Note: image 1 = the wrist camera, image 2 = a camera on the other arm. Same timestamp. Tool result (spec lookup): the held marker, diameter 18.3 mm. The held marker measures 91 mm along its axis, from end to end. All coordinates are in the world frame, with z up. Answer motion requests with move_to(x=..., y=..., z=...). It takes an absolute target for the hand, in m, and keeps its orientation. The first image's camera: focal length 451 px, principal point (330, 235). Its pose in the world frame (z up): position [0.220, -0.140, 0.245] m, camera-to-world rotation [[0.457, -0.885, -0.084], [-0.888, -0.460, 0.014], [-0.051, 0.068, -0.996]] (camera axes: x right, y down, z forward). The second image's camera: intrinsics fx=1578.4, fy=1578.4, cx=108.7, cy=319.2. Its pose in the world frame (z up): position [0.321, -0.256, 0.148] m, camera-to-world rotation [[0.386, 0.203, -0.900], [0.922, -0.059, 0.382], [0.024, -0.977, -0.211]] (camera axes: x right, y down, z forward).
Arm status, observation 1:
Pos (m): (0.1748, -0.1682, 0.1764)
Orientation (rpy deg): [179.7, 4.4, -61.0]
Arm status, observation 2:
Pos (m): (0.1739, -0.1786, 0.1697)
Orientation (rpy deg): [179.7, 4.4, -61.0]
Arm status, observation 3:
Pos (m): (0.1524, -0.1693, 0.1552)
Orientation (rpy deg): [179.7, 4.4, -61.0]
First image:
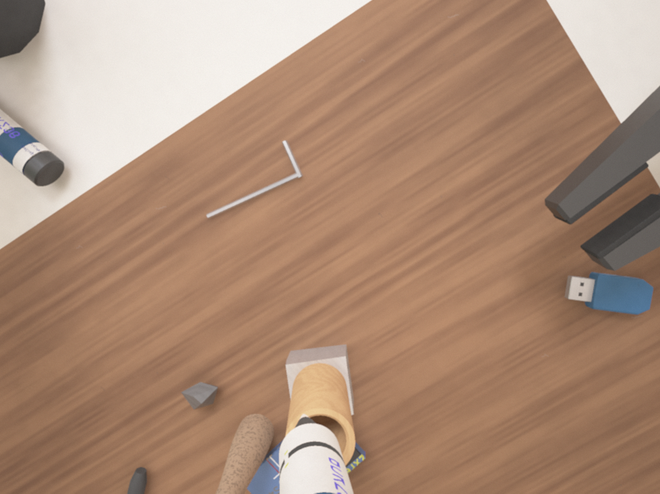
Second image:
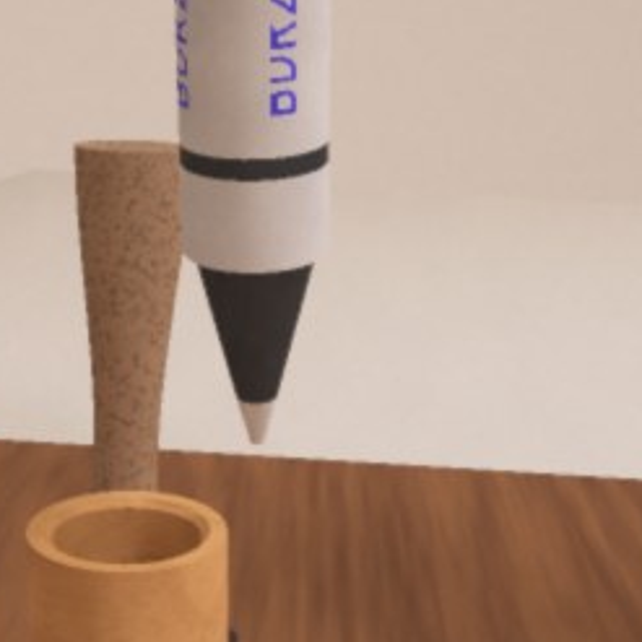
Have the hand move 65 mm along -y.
move_to(x=0.1524, y=-0.2343, z=0.1552)
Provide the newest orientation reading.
[179.7, 4.4, -61.0]
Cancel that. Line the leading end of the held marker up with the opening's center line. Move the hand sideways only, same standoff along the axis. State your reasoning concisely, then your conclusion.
Now at (0.1524, -0.1693, 0.1552)
Move by (-0.0132, -0.0133, -0.0003)
x: 0.1524 - 0.0132 = 0.1392
y: -0.1693 - 0.0133 = -0.1826
z: 0.1552 - 0.0003 = 0.1549
=> move_to(x=0.1392, y=-0.1826, z=0.1549)
